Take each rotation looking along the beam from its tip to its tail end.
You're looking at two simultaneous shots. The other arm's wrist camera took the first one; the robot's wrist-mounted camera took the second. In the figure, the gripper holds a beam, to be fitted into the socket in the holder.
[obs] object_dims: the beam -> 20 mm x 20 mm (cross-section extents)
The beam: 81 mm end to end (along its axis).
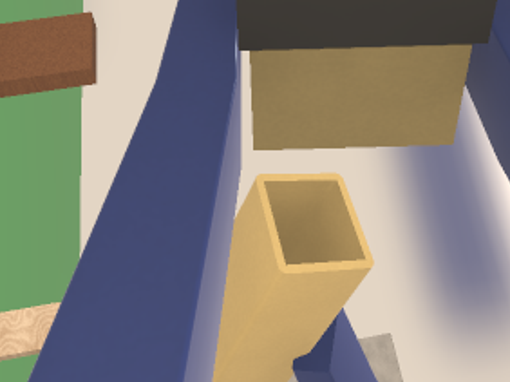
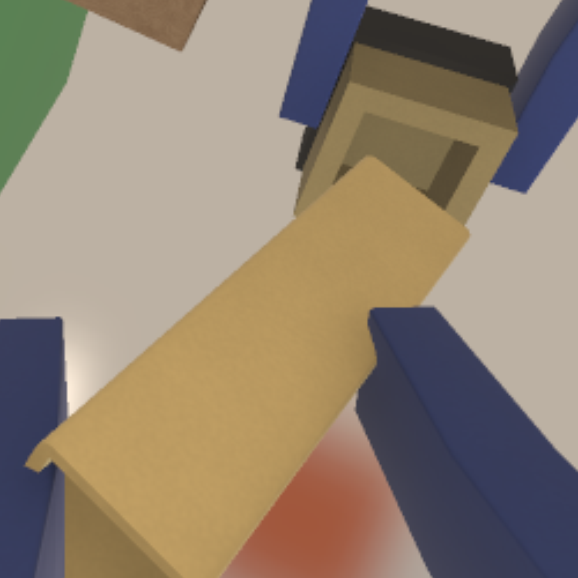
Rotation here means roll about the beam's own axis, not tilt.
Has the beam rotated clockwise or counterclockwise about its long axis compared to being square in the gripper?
counterclockwise
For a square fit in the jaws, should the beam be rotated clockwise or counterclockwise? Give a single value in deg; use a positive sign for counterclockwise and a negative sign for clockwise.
-28.7
